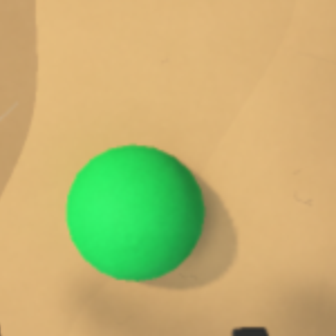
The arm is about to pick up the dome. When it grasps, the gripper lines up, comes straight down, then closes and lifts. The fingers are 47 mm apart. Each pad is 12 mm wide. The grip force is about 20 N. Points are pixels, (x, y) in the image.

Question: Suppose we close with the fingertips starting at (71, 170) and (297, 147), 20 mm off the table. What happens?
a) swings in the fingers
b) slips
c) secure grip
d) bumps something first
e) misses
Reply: e
